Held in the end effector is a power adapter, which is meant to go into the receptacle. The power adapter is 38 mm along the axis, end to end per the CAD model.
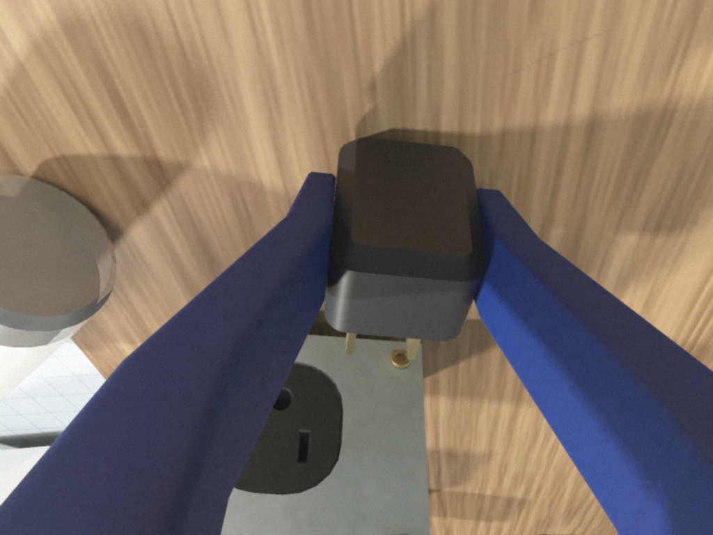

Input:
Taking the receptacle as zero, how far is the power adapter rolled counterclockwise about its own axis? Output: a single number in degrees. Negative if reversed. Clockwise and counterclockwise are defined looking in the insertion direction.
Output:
-0.7

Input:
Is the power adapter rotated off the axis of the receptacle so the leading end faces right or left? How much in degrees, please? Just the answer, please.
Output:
Left, 0.4 degrees

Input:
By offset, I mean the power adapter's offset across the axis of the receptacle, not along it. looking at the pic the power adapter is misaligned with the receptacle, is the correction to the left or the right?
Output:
to the left

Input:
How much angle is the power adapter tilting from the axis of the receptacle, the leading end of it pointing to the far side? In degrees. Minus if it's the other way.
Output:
-1.2

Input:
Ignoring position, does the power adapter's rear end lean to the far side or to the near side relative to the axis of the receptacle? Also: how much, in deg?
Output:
Far side, 1.2 degrees

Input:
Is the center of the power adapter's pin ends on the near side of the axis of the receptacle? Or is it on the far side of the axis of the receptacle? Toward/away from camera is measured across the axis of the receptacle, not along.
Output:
Far side

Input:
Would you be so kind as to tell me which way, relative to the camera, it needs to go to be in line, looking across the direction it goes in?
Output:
Toward the camera

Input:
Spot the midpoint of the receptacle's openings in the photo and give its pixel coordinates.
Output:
(277,422)

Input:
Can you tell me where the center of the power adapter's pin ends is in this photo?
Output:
(380,325)

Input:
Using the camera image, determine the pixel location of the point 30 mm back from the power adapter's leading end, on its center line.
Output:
(402,226)

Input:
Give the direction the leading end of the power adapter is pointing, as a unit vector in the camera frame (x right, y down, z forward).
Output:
[-0.10, 0.65, 0.75]

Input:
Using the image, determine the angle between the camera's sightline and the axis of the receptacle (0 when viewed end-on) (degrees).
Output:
25.2 degrees

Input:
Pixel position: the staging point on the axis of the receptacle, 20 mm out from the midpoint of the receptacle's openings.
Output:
(276,378)

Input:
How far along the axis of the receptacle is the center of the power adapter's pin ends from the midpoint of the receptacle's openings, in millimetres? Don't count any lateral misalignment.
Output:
20 mm

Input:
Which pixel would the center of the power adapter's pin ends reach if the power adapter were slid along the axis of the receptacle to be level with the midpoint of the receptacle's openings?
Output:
(369,373)

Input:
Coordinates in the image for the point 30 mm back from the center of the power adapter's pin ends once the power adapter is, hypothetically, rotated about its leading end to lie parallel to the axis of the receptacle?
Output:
(401,229)

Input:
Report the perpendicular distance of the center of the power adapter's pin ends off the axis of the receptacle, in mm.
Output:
25 mm
